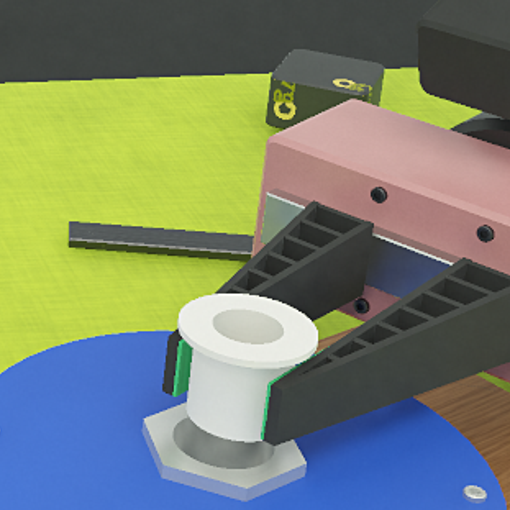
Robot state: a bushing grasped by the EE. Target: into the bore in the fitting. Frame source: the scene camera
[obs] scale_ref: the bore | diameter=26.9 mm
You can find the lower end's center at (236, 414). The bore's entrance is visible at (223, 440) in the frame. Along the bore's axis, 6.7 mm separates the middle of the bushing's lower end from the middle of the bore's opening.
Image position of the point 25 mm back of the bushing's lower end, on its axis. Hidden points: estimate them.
(246, 333)
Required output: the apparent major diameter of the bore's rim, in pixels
103 px
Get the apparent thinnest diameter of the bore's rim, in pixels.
53 px
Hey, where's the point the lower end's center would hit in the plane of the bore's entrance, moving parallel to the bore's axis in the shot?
(234, 435)
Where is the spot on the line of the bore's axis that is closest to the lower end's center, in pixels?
(226, 419)
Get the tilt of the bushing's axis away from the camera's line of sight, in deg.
59°
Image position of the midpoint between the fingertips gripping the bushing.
(220, 390)
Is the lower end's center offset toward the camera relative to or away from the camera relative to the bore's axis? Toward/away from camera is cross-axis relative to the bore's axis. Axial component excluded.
Away
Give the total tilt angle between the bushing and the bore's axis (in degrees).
0°
